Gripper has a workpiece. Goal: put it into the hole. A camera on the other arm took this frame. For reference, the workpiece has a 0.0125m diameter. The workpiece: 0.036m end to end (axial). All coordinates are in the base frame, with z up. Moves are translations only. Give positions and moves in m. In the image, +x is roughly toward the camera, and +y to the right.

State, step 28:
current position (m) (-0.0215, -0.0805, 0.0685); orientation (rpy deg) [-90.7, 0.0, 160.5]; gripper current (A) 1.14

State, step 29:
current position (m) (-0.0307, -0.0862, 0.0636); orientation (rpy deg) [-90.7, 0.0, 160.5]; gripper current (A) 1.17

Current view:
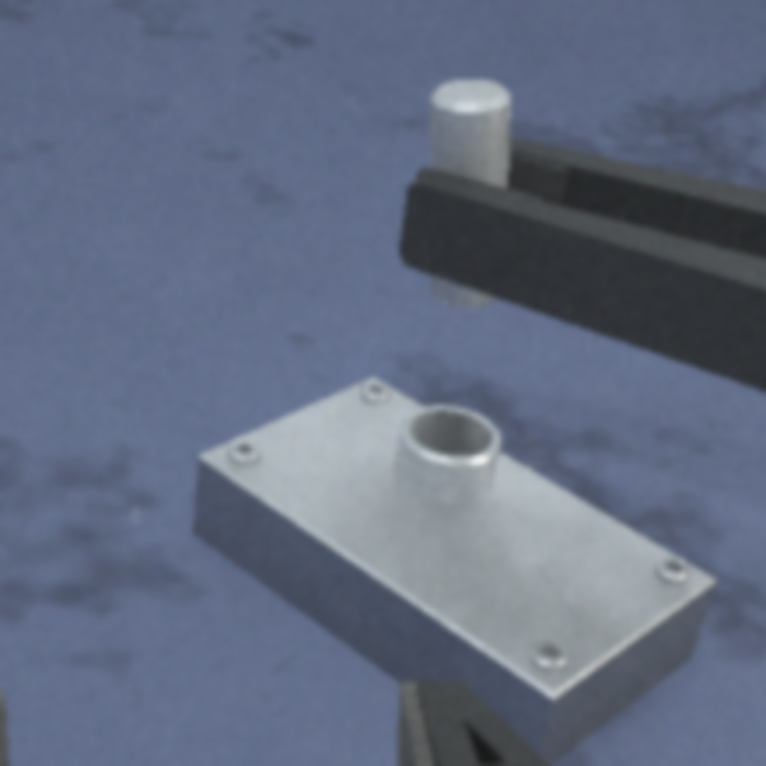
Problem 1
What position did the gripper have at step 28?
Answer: (-0.0215, -0.0805, 0.0685)
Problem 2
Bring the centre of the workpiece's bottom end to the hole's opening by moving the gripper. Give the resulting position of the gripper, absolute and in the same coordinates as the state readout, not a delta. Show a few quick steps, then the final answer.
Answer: Now at (-0.0307, -0.0862, 0.0636)
Move by (0.0106, 0.0007, -0.0212)
x: -0.0307 + 0.0106 = -0.0201
y: -0.0862 + 0.0007 = -0.0855
z: 0.0636 - 0.0212 = 0.0424
Answer: (-0.0201, -0.0855, 0.0424)
